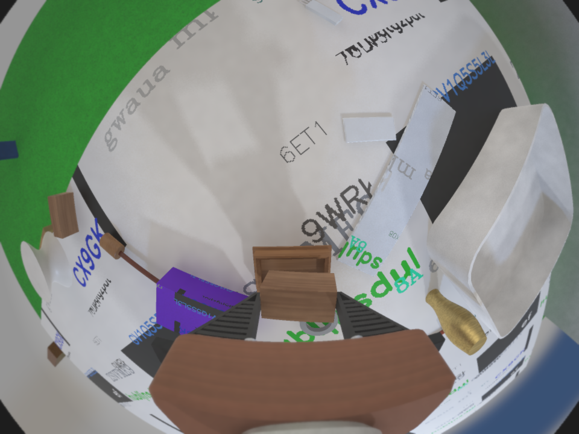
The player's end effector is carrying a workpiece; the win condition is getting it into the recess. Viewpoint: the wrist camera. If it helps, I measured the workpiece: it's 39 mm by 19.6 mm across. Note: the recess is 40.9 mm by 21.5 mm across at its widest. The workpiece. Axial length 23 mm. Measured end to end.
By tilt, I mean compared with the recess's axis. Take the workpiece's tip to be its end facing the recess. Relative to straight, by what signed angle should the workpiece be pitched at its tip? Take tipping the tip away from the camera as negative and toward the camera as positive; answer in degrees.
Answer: +5.4°

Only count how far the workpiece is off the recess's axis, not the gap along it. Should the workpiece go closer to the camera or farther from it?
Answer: Closer

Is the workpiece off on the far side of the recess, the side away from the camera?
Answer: Yes

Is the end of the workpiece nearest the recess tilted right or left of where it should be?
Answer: right

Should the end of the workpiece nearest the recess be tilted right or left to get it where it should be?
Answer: left

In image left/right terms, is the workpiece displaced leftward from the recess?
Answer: No

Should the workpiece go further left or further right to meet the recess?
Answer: left

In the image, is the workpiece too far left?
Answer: No
